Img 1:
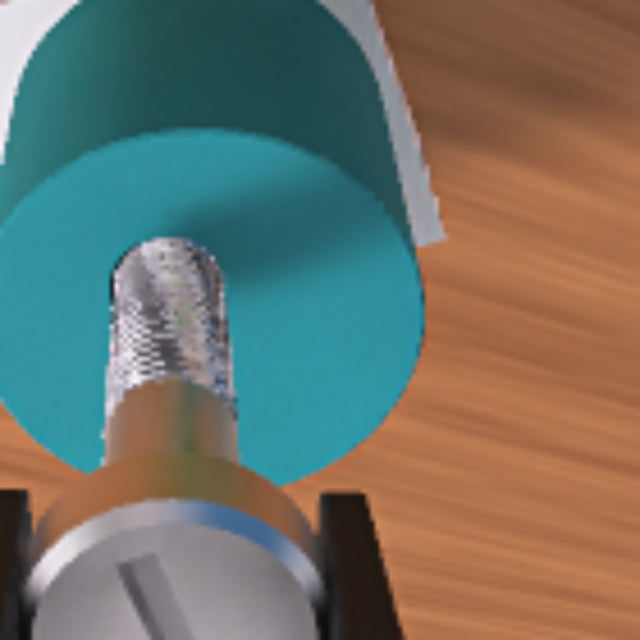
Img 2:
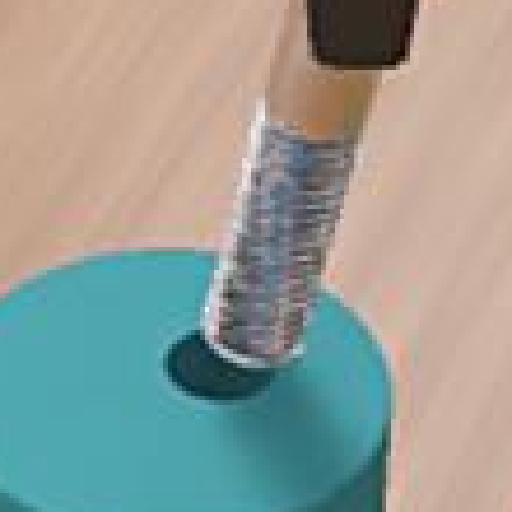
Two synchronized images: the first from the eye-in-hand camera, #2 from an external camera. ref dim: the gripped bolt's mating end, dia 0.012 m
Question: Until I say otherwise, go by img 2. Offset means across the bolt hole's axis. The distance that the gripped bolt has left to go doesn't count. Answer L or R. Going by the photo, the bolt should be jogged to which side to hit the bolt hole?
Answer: L
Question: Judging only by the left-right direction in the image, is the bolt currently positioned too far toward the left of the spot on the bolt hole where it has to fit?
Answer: No
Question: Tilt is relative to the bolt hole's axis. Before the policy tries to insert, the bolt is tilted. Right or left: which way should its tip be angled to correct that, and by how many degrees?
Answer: Right, 11 degrees
